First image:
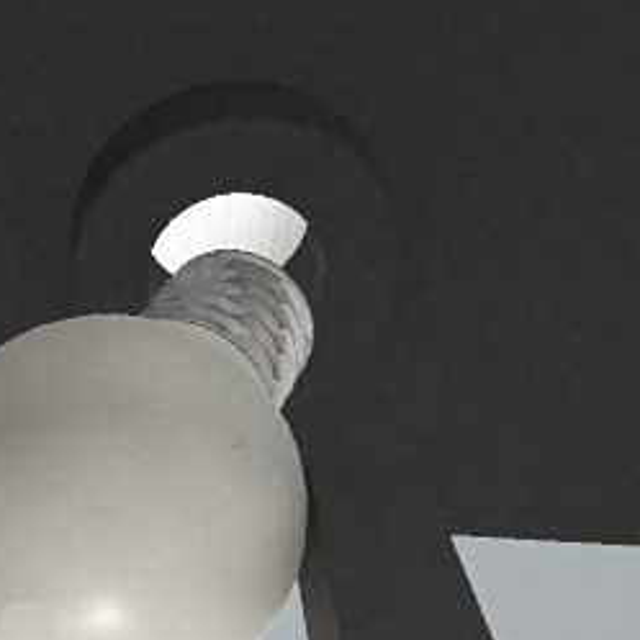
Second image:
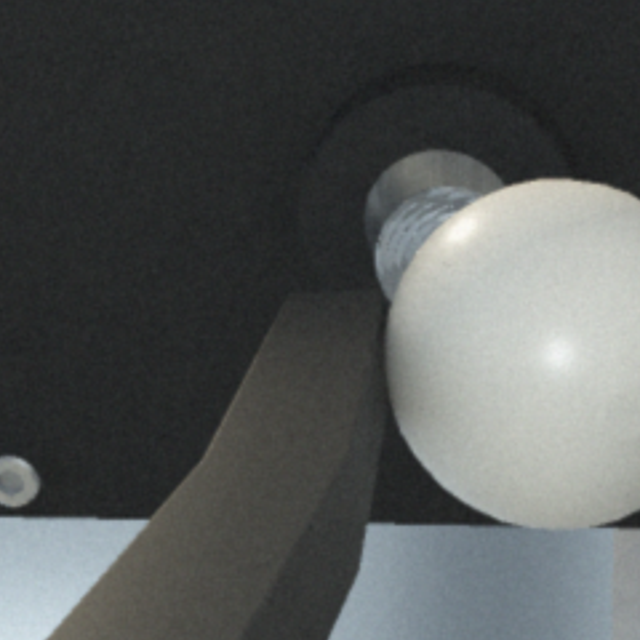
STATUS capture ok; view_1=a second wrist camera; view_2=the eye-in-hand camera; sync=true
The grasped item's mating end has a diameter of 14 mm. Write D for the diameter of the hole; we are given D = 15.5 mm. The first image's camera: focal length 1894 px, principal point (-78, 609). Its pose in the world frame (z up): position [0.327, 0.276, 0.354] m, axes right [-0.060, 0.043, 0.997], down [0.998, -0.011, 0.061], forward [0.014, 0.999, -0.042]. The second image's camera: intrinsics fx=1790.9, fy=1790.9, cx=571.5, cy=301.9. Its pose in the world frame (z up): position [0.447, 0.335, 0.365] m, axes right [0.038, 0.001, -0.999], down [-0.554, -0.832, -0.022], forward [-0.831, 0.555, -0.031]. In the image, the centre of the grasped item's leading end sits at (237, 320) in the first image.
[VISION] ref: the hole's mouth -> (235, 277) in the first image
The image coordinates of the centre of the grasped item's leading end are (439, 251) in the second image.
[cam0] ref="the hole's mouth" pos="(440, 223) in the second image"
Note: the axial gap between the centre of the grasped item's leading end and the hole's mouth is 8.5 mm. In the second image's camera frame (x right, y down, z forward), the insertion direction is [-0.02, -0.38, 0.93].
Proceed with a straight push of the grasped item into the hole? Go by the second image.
Not yet. Tilt the grasped item's back end 20.5 degrees to the left and 6.7 degrees further from the camera, pivoting on its leading end. Then push it straight in.
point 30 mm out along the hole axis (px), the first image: (261, 448)
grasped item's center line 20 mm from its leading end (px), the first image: (157, 438)
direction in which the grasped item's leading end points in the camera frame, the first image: [0.43, -0.56, 0.71]
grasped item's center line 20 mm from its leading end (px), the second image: (511, 313)
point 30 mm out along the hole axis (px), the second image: (423, 338)
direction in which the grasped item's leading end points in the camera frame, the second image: [-0.38, -0.30, 0.88]
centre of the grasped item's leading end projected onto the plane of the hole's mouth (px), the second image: (443, 222)
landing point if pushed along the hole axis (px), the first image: (231, 277)
